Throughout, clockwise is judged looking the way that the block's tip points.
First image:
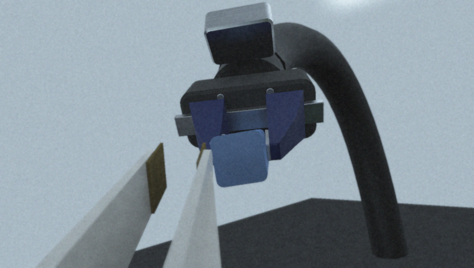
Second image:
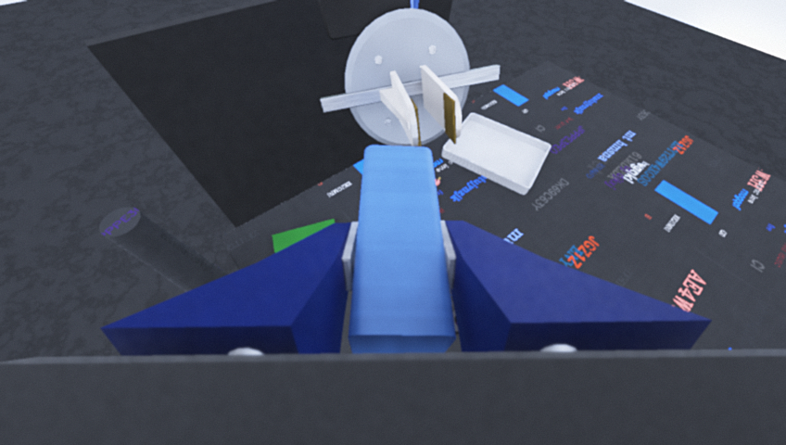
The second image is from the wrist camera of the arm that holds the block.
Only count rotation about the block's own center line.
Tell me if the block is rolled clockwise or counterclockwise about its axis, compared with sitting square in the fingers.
Clockwise
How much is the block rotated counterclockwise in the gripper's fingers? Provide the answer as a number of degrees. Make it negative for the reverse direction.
-4
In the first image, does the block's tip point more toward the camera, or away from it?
Toward
